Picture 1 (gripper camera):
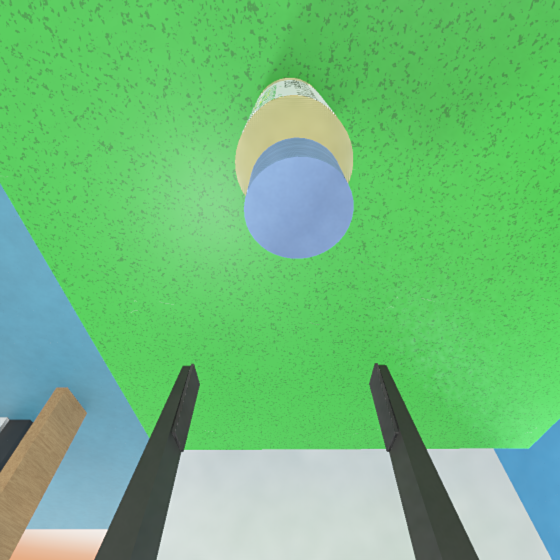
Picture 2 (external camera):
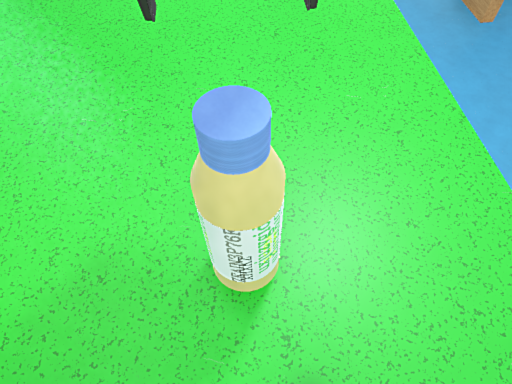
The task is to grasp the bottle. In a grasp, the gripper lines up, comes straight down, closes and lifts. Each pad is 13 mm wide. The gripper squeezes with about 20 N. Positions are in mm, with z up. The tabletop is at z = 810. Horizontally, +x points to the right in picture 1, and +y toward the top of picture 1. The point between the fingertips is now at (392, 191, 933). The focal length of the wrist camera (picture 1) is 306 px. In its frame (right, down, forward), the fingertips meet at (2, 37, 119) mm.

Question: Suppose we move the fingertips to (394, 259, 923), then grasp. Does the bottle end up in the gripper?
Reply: Yes.

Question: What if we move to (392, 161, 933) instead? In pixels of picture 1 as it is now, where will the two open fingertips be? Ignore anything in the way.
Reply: (208, 414) and (359, 414)

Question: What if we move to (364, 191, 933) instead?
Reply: (125, 373) and (298, 372)
